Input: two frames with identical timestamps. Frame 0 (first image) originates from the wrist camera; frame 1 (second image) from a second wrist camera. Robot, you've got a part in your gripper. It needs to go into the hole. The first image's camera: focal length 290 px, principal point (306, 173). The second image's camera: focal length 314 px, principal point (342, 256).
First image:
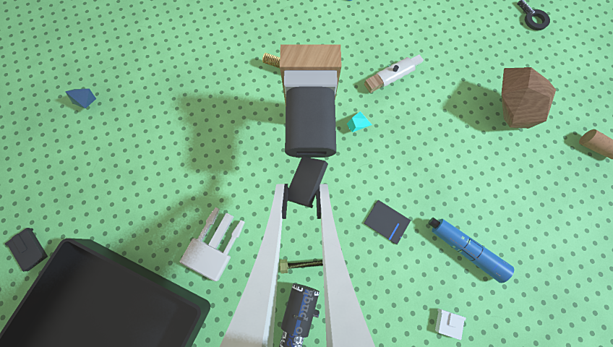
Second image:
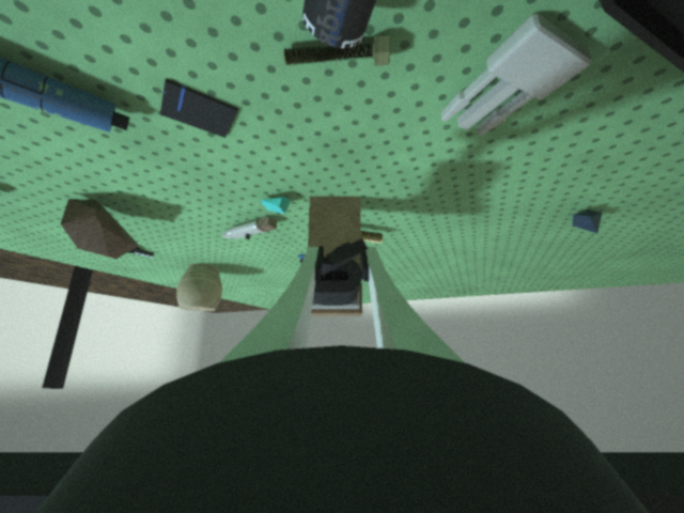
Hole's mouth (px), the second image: (330, 275)

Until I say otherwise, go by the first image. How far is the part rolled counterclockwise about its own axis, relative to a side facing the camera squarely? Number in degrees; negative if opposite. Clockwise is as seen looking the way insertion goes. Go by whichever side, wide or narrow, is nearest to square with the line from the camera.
34.4
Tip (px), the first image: (315, 159)
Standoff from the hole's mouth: 4 mm
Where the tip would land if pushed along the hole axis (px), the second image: (326, 269)
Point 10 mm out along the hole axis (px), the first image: (311, 168)
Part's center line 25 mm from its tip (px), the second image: (344, 254)
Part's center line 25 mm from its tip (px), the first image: (300, 195)
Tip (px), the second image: (326, 267)
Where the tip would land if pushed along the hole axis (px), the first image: (315, 154)

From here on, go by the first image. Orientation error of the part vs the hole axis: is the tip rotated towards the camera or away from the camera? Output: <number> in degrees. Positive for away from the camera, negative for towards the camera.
0.7
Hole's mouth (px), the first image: (311, 152)

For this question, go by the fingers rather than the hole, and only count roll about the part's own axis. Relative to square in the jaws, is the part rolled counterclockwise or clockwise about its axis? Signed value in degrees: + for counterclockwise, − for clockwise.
29.3
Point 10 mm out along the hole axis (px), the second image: (330, 270)
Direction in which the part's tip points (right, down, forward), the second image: [-0.37, 0.28, 0.88]

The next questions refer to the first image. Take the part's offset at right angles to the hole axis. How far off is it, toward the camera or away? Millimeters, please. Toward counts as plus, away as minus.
-3 mm

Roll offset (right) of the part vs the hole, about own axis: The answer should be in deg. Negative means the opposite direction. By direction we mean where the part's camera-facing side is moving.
-29.3

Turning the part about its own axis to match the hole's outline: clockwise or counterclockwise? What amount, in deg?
Clockwise, 29.3°

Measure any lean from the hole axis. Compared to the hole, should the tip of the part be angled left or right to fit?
Left.

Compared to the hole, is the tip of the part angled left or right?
Right.

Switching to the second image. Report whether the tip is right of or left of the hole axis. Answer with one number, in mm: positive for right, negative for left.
-2
